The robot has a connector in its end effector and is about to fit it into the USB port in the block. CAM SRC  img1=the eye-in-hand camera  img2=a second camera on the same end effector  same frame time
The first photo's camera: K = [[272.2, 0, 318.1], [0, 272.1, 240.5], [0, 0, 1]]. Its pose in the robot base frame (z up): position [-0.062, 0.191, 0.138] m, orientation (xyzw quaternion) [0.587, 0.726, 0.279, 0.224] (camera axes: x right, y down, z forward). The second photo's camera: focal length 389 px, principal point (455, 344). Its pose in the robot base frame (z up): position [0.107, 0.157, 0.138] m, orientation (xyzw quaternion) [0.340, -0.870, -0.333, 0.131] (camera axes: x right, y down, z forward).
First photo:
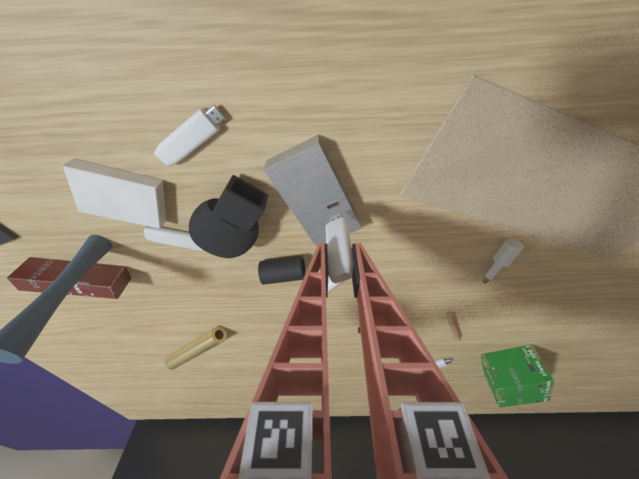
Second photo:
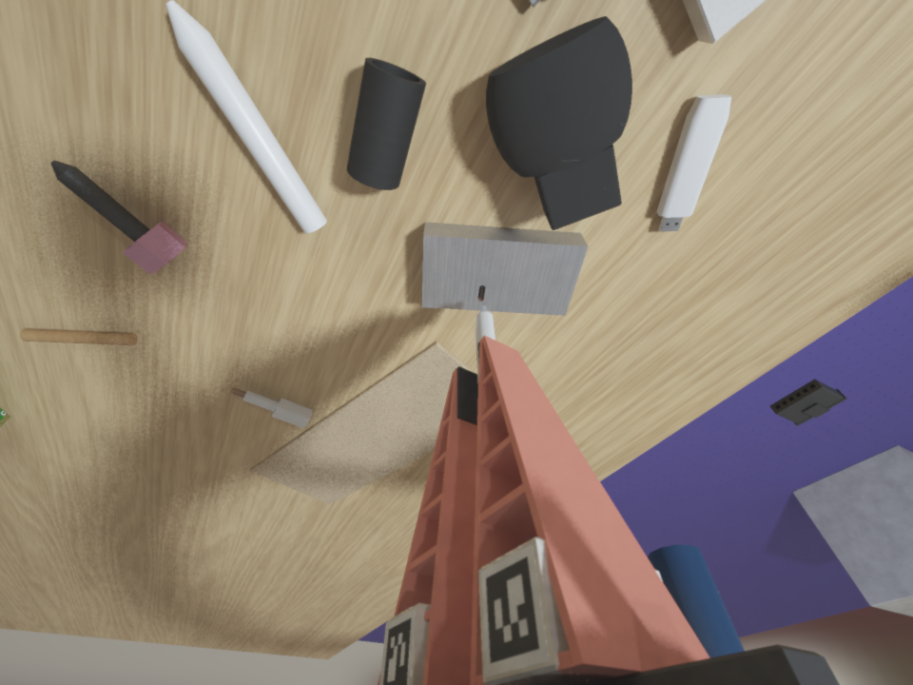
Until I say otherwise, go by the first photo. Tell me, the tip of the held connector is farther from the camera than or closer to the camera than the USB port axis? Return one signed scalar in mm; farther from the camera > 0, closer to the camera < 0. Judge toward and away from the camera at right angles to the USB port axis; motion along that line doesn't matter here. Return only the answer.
-0.5
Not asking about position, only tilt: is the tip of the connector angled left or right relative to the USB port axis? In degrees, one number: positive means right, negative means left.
0
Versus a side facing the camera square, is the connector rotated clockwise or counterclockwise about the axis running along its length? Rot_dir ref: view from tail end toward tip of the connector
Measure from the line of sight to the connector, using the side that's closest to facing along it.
counterclockwise
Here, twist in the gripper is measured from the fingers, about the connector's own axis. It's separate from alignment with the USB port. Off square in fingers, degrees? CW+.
-29°
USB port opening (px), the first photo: (333, 205)
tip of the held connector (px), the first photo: (336, 216)
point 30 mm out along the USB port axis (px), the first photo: (335, 236)
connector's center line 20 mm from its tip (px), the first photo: (338, 238)
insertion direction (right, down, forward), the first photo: [0.00, -0.67, 0.74]
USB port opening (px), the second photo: (481, 293)
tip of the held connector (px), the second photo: (482, 313)
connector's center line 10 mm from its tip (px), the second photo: (483, 328)
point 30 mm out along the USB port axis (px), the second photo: (485, 338)
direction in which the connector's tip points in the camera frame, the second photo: [0.00, -0.67, 0.74]
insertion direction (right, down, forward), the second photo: [0.00, -0.67, 0.74]
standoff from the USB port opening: 12.4 mm
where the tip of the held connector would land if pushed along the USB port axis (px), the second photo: (481, 296)
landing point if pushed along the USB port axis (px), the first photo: (335, 204)
